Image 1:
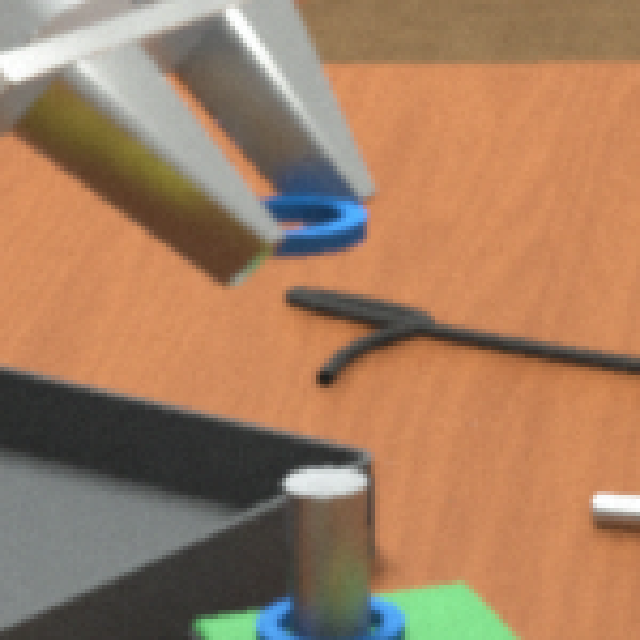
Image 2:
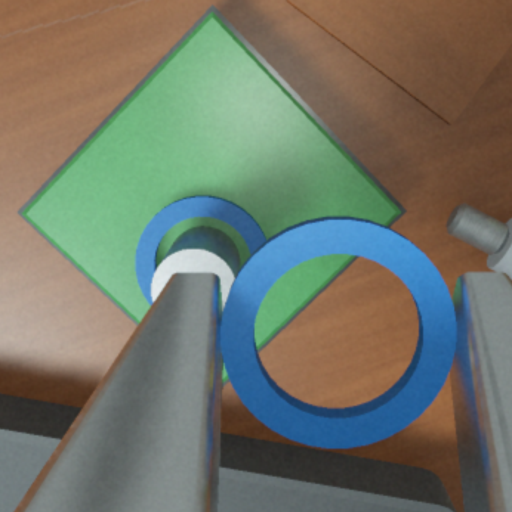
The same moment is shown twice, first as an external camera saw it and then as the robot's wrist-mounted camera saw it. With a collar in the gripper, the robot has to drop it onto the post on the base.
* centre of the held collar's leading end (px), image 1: (286, 238)
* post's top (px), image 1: (325, 482)
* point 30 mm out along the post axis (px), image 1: (320, 340)
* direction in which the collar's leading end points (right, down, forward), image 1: [0.03, 0.94, 0.33]
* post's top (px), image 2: (194, 291)
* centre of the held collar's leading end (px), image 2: (336, 330)
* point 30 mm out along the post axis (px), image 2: (182, 326)
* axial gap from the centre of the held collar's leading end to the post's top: 57.9 mm
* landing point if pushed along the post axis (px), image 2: (312, 260)
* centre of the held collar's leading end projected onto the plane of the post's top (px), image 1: (298, 523)
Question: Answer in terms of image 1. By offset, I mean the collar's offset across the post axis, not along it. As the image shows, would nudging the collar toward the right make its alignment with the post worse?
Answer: No
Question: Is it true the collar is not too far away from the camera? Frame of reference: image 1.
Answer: Yes
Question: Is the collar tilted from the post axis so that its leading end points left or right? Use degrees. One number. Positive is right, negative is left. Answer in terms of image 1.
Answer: -1
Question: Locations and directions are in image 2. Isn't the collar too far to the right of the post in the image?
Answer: Yes
